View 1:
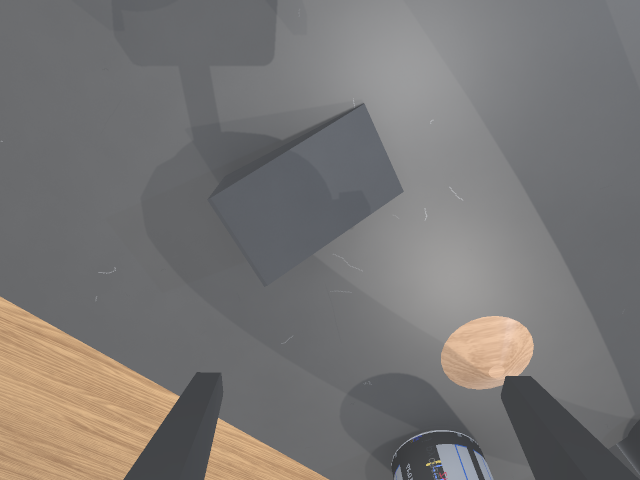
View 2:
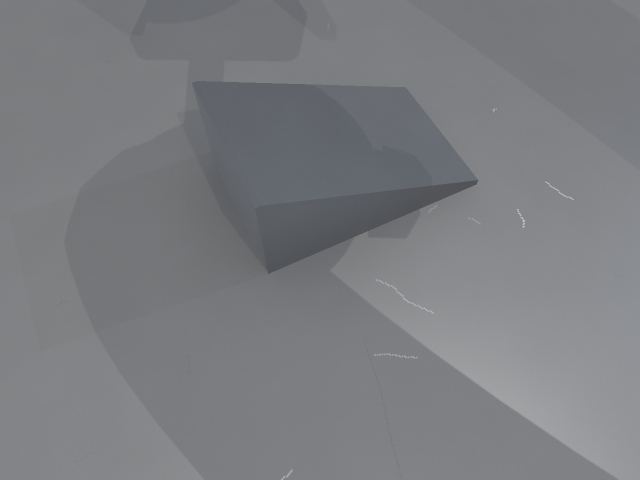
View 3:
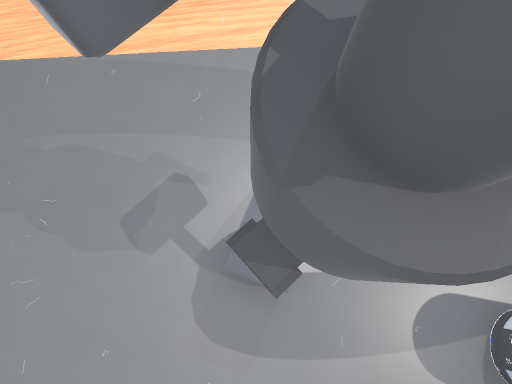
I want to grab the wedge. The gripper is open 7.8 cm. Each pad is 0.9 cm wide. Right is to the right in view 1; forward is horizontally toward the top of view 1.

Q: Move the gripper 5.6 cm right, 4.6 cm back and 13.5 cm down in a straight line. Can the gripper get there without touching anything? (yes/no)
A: yes
